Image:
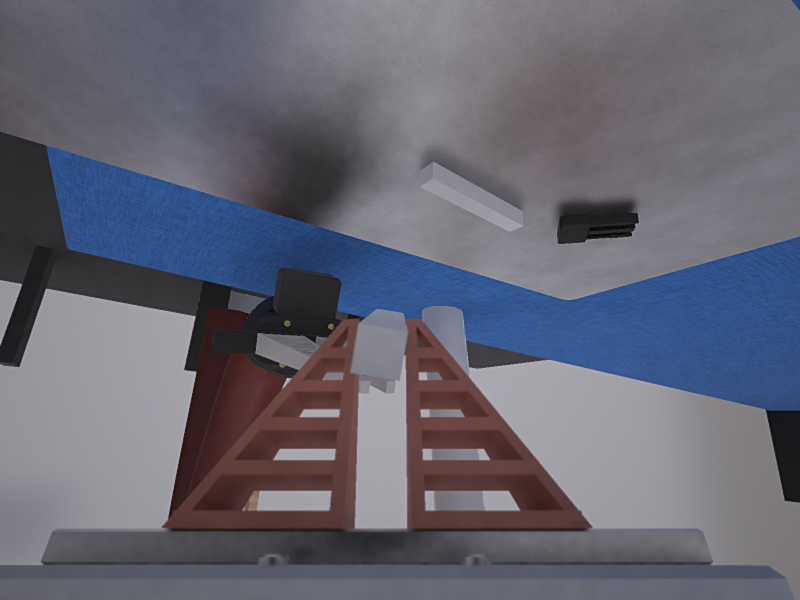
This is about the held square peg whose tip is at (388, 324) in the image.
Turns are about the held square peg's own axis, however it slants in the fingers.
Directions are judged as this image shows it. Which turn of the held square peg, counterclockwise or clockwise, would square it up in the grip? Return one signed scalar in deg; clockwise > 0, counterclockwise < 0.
-9
